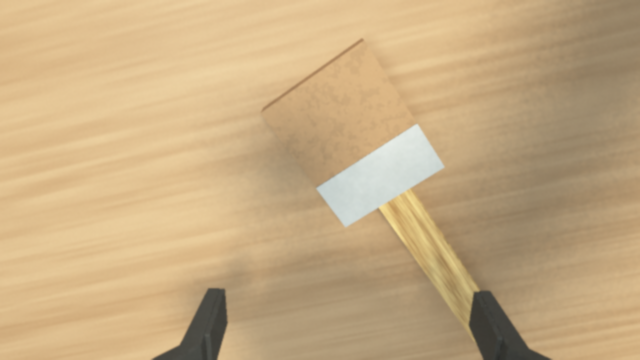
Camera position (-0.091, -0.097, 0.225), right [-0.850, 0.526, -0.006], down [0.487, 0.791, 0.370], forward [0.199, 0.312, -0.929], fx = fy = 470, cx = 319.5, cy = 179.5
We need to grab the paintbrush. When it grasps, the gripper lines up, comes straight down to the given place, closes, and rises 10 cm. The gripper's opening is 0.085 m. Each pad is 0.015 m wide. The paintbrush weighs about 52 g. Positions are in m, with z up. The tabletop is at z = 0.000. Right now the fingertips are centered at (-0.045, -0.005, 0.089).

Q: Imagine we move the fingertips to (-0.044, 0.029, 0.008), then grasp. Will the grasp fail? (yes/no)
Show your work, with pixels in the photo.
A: Open fingertips: (290, 258) and (451, 259)
Their height above the table: 0.008 m
Way in: a finger hits the paintbrush at (454, 254).
Answer: yes

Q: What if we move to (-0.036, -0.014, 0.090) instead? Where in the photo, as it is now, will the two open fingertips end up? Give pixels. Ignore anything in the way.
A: (188, 301) and (435, 304)

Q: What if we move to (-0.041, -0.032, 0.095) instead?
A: (162, 264) and (429, 266)

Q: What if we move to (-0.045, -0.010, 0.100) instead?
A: (210, 316) and (474, 319)

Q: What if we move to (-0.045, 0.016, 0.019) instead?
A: (278, 249) and (447, 250)

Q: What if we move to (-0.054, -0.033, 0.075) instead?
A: (207, 216) and (447, 218)
